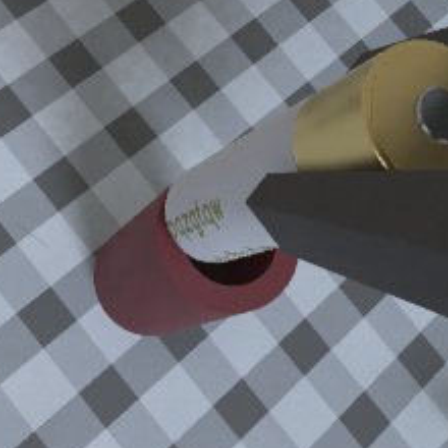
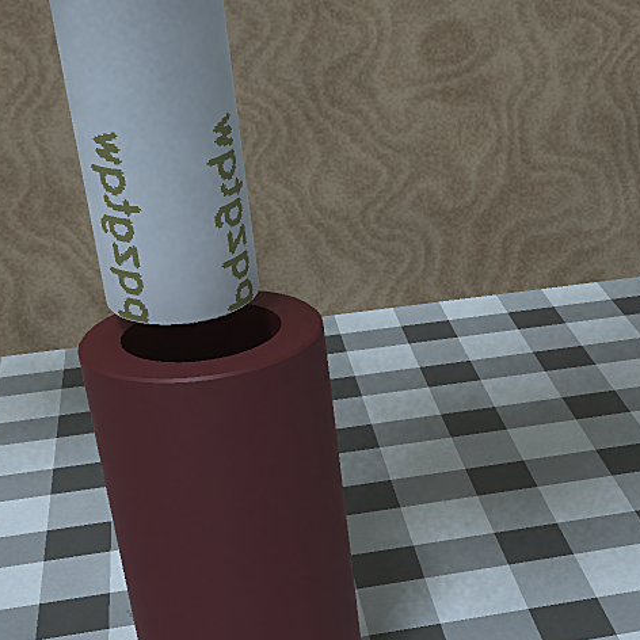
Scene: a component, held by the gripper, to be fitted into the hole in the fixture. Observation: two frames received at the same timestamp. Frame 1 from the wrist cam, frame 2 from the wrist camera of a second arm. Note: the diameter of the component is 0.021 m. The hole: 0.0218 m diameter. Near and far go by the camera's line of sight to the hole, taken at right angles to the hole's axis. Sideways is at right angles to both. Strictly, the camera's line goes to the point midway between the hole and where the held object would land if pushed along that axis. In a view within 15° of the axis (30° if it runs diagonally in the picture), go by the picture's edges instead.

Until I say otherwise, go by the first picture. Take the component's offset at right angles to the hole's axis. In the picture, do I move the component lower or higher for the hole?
Move it lower in the picture.
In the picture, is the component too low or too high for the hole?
It's too high in the picture.
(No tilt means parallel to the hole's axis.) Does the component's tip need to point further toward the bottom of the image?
Yes
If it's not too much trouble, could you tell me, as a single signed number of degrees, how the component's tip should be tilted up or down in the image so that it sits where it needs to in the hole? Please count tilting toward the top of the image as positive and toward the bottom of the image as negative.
-4°
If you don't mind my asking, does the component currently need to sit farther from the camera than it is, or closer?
farther
